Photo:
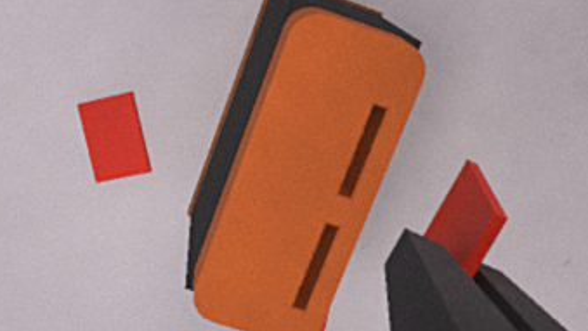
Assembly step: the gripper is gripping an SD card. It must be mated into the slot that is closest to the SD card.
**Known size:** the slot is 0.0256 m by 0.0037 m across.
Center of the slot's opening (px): [362, 152]
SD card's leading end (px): [439, 218]
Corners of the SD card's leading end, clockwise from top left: [467, 158], [477, 164], [412, 276], [402, 270]
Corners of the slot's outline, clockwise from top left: [374, 104], [387, 109], [351, 199], [337, 195]
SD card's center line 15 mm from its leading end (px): [447, 246]
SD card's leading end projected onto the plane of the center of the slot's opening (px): [372, 127]

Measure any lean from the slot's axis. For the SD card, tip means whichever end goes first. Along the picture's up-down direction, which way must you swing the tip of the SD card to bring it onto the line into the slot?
Upward

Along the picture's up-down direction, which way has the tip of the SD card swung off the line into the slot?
Downward

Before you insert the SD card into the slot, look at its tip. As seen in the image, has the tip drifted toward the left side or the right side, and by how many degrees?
The right side, 10 degrees

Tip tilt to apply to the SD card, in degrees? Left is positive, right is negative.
+10°

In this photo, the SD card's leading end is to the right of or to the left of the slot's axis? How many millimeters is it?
Right, 2 mm

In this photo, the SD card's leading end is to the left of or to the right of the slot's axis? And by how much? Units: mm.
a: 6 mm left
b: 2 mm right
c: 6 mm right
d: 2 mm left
b

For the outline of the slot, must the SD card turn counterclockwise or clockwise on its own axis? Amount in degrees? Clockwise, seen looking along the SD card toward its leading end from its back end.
Counterclockwise, 6°

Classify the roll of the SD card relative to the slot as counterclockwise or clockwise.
Clockwise

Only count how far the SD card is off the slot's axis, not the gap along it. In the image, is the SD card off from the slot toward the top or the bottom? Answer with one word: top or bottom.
top
